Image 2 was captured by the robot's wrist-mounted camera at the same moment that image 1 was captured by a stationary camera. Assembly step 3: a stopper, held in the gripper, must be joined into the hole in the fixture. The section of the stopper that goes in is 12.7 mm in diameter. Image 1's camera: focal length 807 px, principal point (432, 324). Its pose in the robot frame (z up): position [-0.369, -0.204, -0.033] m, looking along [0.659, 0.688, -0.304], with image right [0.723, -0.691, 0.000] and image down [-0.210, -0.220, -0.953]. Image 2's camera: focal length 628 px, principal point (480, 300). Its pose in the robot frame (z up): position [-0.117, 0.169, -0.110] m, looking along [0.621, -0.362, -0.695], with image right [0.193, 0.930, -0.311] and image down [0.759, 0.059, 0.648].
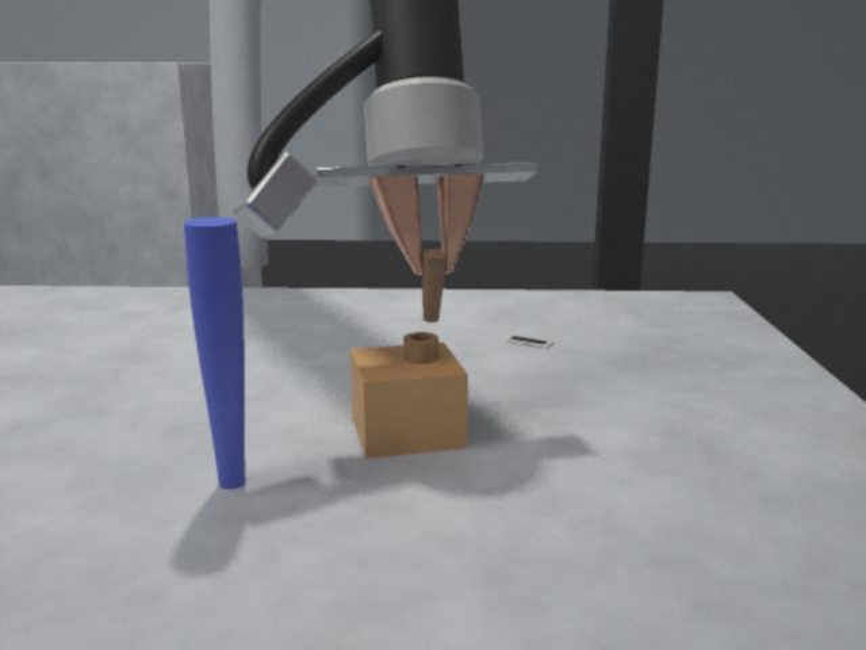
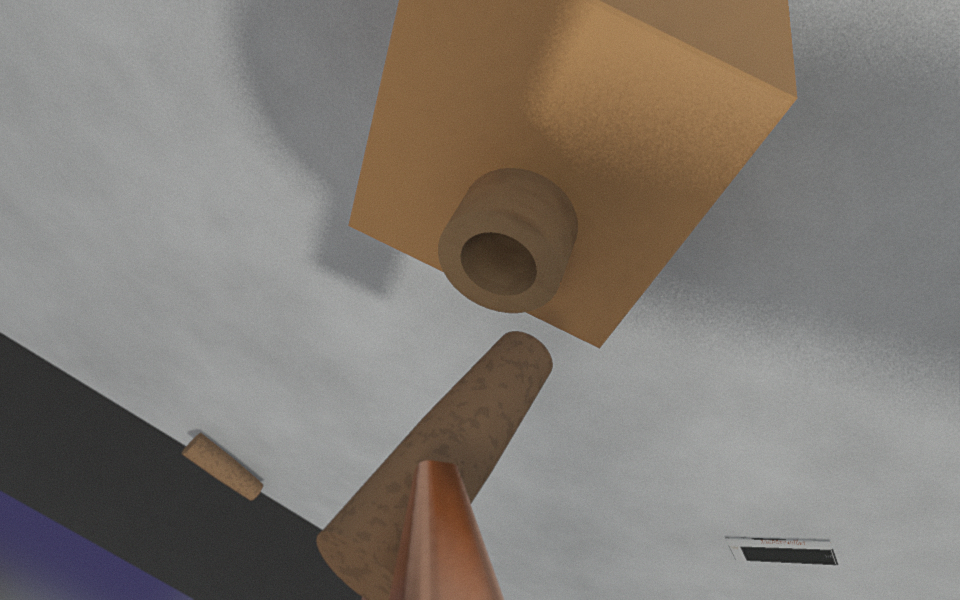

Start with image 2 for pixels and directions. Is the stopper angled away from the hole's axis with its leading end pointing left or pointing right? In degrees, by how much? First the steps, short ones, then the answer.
Leading end at (525, 355)
30 mm back along its center line: (424, 486)
If it were straight, that would be at (467, 513)
The difference has a component of 49.4 px left
At about 7.38 px/mm, that's 49.4 / 7.38 = 6.7 mm
Its tail end leans asin(6.7 / 30) = 13° that way, so its leading end points right
Final answer: 13 deg right

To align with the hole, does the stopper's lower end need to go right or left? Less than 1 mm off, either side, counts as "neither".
Left

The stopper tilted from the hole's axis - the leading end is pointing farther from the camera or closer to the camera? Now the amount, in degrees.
1 deg farther

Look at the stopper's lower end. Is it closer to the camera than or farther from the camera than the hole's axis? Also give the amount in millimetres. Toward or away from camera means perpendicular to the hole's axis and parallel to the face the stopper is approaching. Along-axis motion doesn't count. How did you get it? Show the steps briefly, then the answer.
Image 2: leading end at (525, 355), hole at (498, 265)
Image 1: leading end at (430, 318), hole at (420, 337)
Let g be the gap along the axis, d the offset away from image 2's camera, and s the offset to the right in image 2
s ≈ 10.1 mm
In image 2 it looks 11.8 mm out along the axis: 0.67 g + 0.74 d - 0.05 s = 11.8
In image 1 it looks 6.2 mm across the axis (right is positive): 0.96 d - 0.29 s = 6.2
Solving: g = 7.9 mm, d = 9.5 mm
Final answer: 9.5 mm farther
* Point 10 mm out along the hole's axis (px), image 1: (420, 321)
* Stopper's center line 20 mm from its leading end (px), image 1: (432, 289)
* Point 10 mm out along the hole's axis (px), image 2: (479, 304)
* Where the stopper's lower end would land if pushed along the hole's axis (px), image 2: (536, 324)
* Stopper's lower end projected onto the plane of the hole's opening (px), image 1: (430, 331)

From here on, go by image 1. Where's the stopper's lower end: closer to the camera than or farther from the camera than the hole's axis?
Farther

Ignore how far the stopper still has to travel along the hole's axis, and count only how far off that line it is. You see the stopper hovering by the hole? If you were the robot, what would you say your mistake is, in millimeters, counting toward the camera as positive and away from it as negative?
-12.5 mm

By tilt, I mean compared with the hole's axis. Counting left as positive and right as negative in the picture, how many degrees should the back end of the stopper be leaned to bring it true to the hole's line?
3°

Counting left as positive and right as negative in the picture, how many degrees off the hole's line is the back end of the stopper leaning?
-3°
